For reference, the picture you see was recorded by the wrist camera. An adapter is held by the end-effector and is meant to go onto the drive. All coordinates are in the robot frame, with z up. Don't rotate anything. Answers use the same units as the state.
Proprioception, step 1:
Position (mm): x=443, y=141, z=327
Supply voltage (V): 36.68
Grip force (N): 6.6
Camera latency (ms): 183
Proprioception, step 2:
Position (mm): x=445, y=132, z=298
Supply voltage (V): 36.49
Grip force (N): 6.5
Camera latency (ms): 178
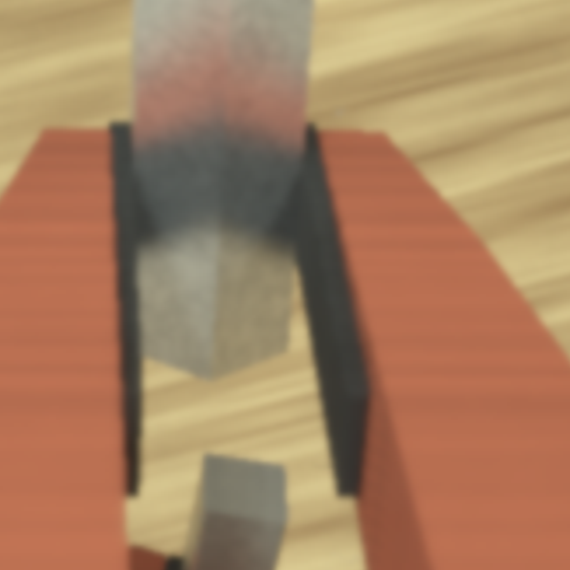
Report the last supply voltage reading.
36.49 V

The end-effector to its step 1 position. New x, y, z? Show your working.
Now at x=445, y=132, z=298
Move by x=-2, y=9, z=29
x: 445 - 2 = 443
y: 132 + 9 = 141
z: 298 + 29 = 327
=> x=443, y=141, z=327

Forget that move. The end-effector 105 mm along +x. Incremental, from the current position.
x=105, y=0, z=0
